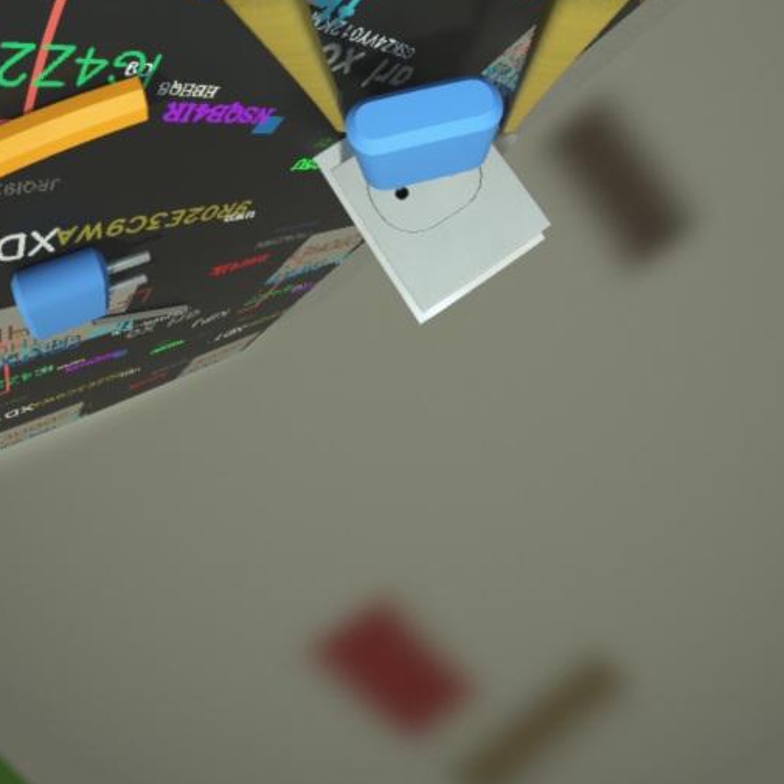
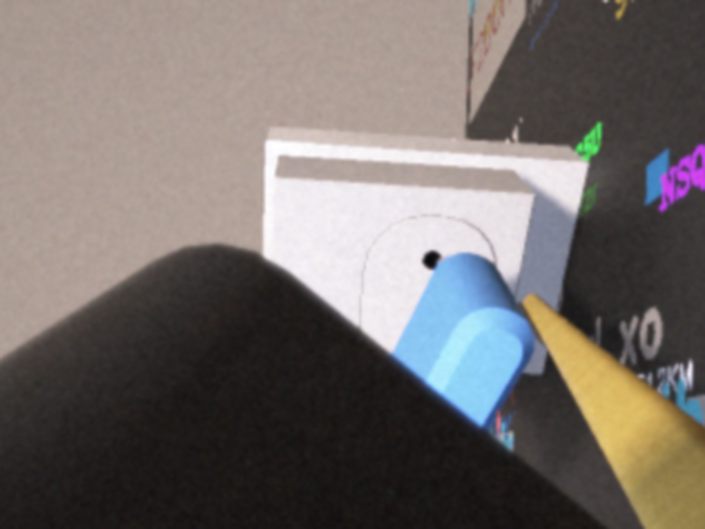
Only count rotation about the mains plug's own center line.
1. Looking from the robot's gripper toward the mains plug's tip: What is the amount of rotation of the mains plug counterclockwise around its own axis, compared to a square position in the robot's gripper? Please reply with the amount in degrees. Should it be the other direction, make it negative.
14.8
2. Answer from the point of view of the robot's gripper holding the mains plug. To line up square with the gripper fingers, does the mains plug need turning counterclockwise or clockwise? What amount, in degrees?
Clockwise, 14.8°
